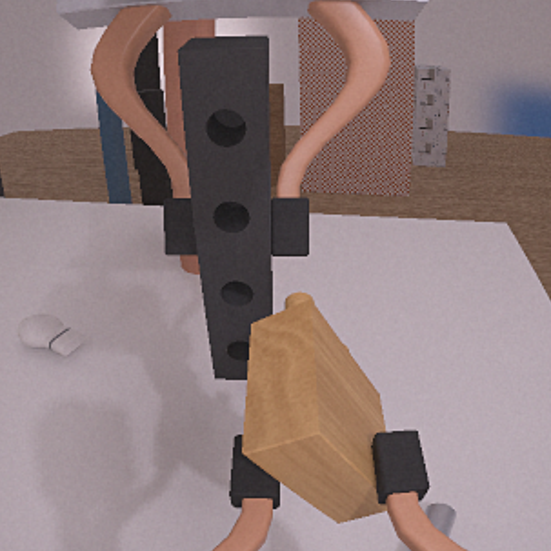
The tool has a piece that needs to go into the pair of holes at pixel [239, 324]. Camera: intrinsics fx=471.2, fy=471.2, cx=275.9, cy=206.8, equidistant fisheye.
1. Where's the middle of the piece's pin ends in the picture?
[318, 327]
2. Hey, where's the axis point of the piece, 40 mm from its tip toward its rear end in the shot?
[327, 451]
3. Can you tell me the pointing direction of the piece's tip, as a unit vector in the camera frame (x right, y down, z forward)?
[0.01, -0.50, 0.87]
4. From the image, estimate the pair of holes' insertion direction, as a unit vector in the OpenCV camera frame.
[0.01, -0.50, 0.87]
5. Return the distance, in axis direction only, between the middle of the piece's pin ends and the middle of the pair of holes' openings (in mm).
0.5 mm
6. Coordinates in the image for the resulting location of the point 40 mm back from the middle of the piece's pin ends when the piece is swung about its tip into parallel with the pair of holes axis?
[327, 451]
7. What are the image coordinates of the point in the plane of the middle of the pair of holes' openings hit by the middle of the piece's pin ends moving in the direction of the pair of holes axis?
[318, 326]
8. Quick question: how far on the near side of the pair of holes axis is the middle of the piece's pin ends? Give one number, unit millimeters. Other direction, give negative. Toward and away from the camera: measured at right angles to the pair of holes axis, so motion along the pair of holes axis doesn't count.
-0.6
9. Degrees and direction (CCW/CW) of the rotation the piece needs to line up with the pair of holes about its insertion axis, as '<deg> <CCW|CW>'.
30 CW
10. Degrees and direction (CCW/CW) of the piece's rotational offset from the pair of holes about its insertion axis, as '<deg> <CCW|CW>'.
30 CCW
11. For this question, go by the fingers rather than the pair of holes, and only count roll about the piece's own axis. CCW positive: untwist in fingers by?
-30°
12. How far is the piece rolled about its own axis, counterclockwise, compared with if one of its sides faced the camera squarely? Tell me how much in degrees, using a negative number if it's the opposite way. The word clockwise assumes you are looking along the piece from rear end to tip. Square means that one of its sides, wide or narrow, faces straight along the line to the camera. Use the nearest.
24
